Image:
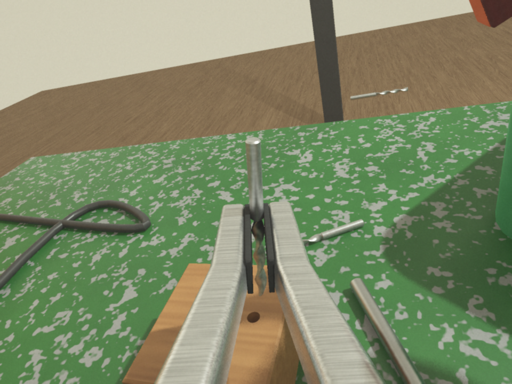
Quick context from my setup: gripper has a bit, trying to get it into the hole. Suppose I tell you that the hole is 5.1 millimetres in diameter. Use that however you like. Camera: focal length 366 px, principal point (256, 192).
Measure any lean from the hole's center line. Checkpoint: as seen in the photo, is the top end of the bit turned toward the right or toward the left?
right

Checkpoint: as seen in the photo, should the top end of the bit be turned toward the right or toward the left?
left

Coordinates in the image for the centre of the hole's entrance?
(253, 317)

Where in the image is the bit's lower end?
(261, 291)

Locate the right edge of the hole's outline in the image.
(259, 315)

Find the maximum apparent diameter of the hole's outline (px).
14

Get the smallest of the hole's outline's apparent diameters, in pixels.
10

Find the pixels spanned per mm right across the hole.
2.7

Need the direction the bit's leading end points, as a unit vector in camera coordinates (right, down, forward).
[0.05, 0.85, 0.52]

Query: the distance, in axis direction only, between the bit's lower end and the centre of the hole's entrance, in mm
11.6

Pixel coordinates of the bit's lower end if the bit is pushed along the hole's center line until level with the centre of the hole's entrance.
(267, 313)

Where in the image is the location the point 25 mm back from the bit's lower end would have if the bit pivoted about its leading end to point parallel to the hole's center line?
(245, 238)
